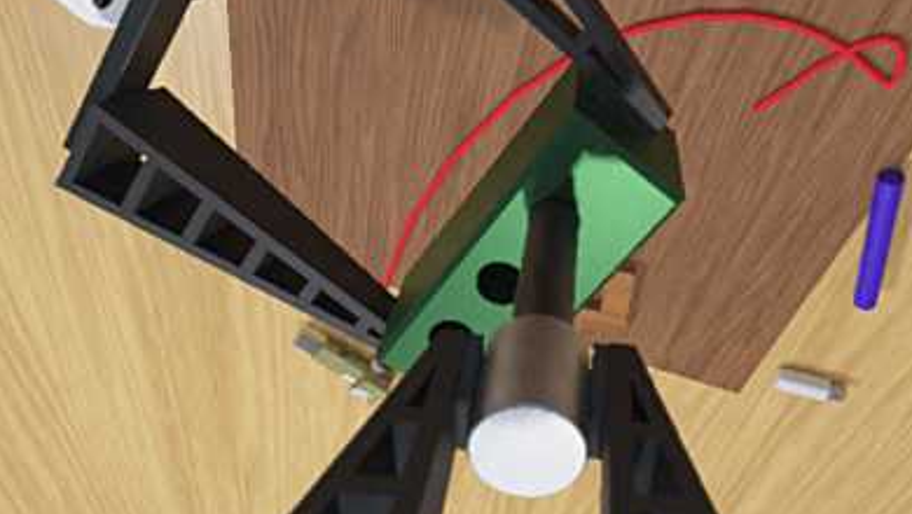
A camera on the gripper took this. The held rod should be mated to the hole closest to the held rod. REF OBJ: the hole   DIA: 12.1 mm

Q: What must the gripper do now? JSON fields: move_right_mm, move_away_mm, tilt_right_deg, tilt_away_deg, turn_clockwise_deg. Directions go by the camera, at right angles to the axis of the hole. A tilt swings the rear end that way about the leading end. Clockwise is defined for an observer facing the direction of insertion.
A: {"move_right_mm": 0.0, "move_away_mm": 0.1, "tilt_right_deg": 0, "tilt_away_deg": 0, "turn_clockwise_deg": 0}
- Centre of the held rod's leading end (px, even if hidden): (554, 222)
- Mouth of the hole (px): (554, 221)
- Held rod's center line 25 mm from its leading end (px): (547, 275)
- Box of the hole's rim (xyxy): [527, 196, 580, 245]
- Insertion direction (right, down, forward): [0.00, -0.60, 0.80]
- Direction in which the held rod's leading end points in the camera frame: [0.00, -0.60, 0.80]
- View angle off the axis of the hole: 26°
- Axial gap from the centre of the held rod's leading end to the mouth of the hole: 0.4 mm
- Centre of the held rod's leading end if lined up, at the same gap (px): (554, 222)
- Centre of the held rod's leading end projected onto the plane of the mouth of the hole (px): (554, 221)
